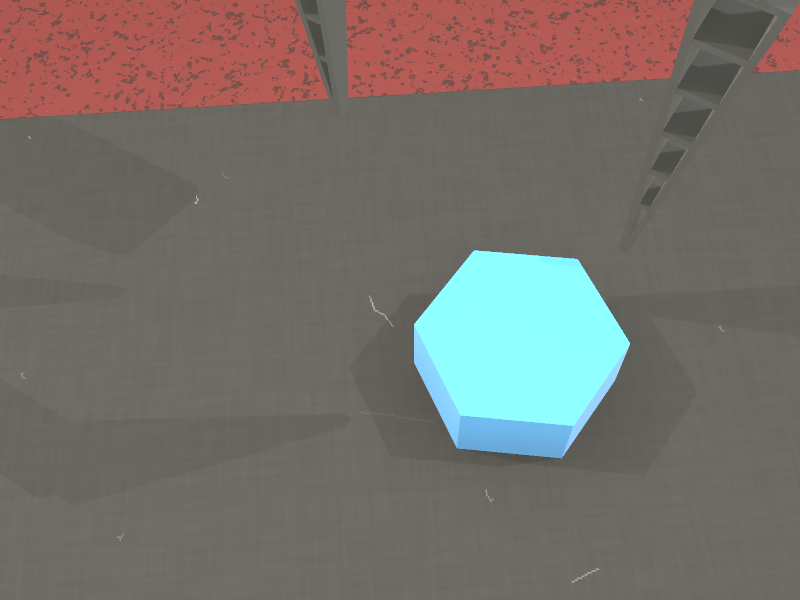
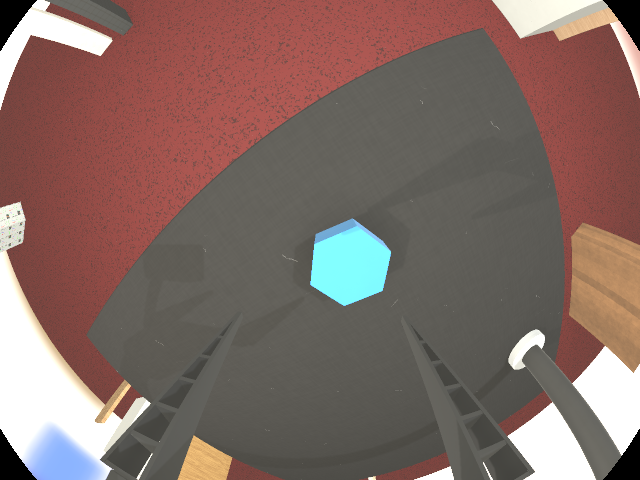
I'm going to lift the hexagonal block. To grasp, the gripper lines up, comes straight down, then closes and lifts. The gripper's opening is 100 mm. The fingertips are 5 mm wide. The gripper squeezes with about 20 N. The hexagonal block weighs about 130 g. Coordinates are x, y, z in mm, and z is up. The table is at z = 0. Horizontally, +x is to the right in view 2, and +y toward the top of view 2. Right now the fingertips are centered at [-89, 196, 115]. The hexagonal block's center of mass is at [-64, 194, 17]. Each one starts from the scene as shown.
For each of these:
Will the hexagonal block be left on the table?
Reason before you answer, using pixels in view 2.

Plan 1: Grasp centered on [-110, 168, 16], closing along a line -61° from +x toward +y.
Open fingertips: [277, 243] and [325, 318]
Their height above the table: 16 mm
Way in: clear.
Between the pads: nothing. They close 10 mm to the side of it.
Answer: Yes

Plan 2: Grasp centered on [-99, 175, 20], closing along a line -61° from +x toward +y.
Open fingertips: [287, 238] and [336, 315]
Their height above the table: 20 mm
Way in: clear.
The fingers overlap it by 14 mm from their tips.
They meet a corner or a slope.
That's too steep for friction to hold.
Answer: Yes
